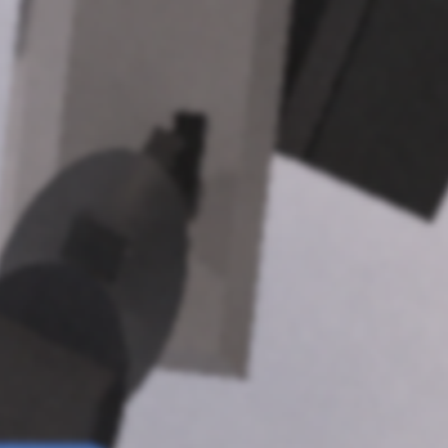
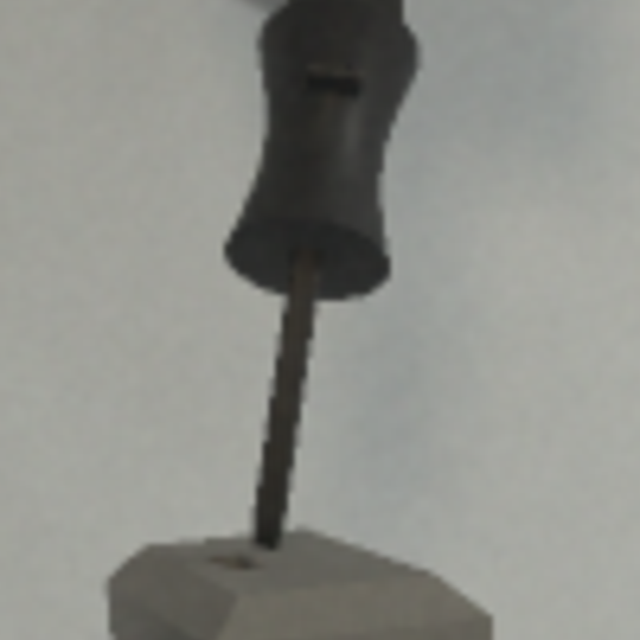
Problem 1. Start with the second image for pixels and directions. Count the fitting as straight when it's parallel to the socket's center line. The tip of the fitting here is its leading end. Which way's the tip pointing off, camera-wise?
Toward the camera.
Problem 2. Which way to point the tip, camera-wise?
Away from the camera.
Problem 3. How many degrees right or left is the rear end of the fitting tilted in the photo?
12° right.
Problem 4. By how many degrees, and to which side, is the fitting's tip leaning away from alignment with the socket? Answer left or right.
12 degrees, left
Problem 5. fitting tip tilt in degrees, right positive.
-12
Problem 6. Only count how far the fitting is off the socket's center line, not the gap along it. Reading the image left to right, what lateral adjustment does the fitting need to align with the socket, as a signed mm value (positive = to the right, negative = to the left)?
-2 mm
